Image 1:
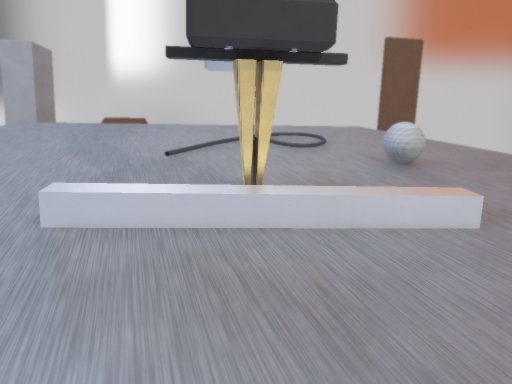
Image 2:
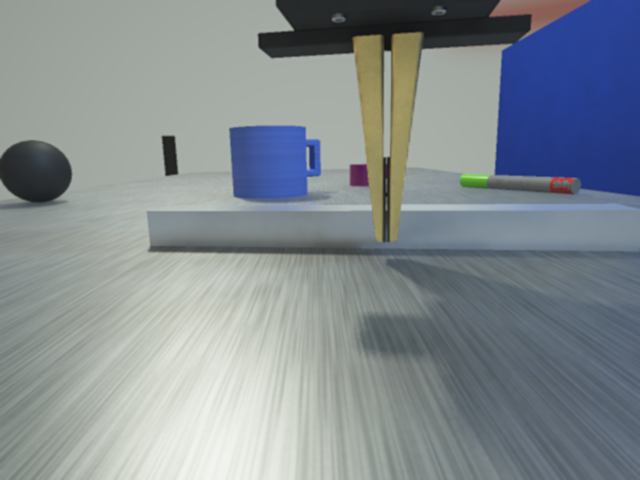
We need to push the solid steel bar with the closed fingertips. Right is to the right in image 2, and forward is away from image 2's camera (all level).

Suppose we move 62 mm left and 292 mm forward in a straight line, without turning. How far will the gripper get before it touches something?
About 13 mm
